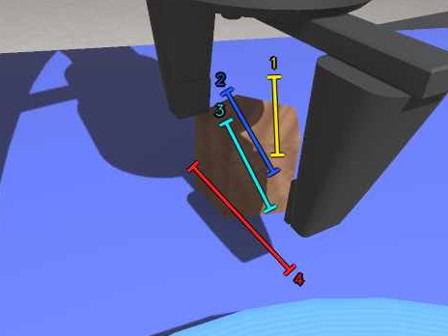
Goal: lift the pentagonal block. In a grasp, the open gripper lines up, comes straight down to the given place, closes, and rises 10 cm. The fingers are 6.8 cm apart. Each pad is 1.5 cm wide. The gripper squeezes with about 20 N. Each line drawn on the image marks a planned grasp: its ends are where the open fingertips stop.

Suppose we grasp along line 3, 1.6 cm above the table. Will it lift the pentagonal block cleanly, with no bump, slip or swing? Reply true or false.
true
